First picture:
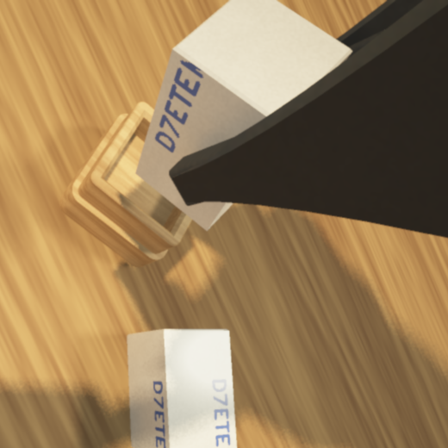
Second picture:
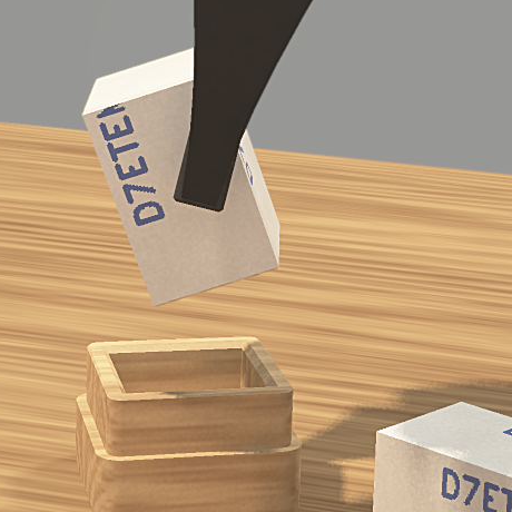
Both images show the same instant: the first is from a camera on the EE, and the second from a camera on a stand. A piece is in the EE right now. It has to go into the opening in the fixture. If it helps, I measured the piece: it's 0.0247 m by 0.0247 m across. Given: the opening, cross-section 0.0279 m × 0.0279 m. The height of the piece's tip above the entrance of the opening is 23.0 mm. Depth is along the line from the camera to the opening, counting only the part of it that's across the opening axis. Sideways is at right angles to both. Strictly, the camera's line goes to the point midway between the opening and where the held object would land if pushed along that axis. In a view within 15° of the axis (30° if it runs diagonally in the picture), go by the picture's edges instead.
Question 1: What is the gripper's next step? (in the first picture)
Swing the piece's back end 20° toward the bottom of the picture and 7° away from the viewer, pivoting on its tip. Turn it 14° anticlockwise, as seen from its back end. Shift the piece 7.1 mm toward the top of the picture and 8.1 mm away from the viewer. Then slide it straight in.
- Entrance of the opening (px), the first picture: [159, 172]
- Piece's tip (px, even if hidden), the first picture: [198, 174]
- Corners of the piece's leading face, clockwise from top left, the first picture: [137, 174], [191, 124], [258, 174], [205, 229]
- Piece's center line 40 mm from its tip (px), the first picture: [264, 48]
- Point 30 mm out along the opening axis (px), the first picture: [219, 126]
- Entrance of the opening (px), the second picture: [187, 365]
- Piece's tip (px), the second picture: [219, 266]
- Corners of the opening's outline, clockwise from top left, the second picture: [108, 347], [241, 342], [270, 384], [128, 391]
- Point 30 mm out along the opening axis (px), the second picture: [191, 219]
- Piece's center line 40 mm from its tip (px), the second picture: [150, 76]
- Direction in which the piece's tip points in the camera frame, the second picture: [0.30, 0.92, 0.26]
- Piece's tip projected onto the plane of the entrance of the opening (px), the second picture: [216, 380]
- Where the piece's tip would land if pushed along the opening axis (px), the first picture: [154, 203]
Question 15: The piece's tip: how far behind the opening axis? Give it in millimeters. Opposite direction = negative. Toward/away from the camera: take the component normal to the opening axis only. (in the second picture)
-9.2
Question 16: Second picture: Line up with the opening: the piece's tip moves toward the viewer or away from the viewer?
Away
